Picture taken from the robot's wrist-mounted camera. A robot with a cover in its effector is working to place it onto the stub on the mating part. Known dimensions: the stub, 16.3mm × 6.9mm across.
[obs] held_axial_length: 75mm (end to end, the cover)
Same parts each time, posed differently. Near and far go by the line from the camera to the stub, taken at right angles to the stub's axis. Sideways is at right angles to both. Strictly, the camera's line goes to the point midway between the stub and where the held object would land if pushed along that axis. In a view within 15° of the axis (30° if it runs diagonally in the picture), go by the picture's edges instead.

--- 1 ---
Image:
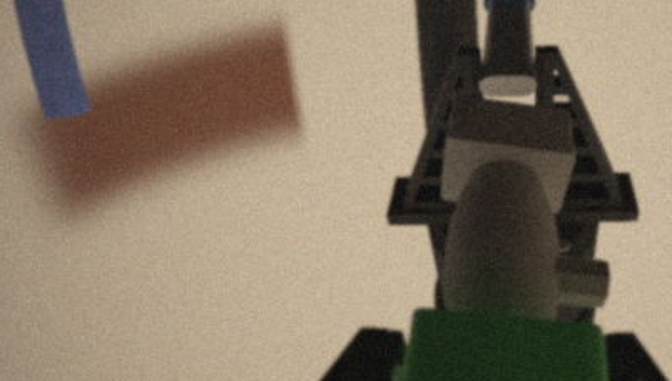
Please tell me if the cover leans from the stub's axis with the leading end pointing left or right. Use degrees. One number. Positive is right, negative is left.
1
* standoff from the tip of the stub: 0.0281 m

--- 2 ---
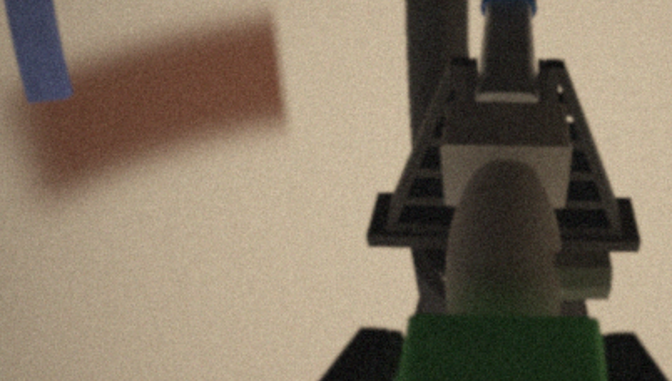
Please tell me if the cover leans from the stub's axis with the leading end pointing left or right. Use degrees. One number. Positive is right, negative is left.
0
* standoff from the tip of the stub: 0.0116 m

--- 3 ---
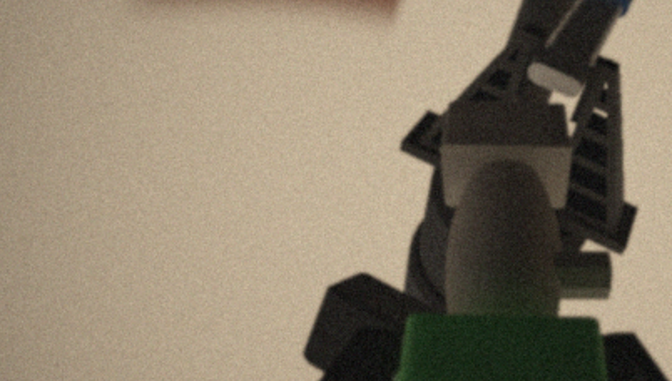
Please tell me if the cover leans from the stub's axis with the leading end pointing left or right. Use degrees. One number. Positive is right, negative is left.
-19
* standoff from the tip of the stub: 0.0313 m

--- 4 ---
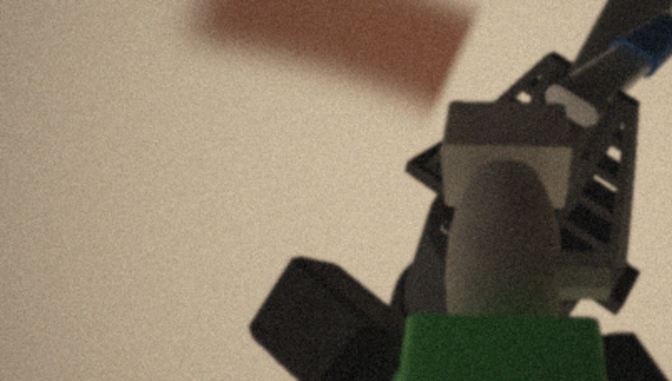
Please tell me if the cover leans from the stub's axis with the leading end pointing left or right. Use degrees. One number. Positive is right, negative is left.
-28
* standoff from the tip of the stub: 0.0280 m

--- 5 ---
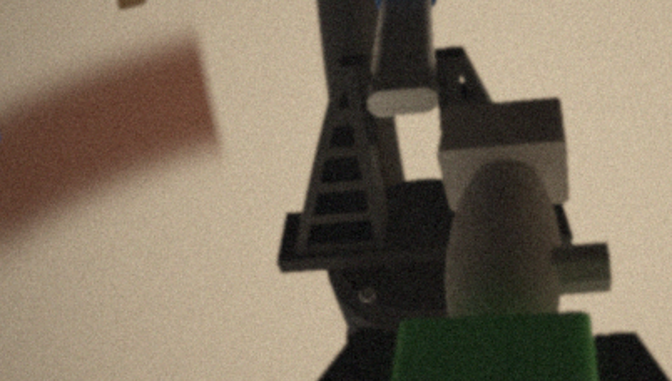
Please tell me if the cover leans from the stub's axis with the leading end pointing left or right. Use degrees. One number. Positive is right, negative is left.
9
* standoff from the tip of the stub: 0.0024 m

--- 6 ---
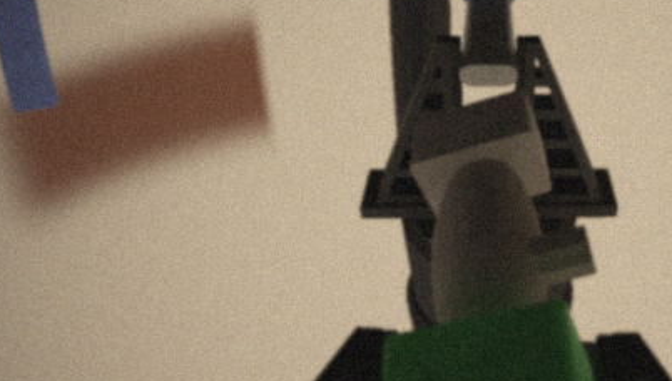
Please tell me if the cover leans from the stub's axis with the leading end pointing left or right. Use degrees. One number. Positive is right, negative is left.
-3
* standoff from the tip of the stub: 0.0267 m

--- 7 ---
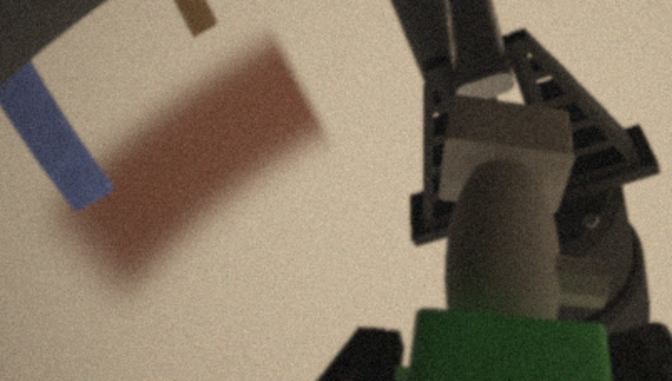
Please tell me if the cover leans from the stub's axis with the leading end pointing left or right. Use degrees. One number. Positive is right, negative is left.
8
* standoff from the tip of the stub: 0.0207 m

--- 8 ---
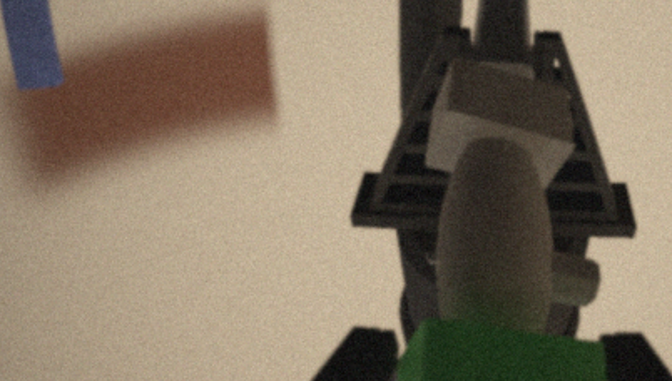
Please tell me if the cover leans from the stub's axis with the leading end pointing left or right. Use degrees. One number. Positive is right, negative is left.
0
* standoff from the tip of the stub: 0.0113 m
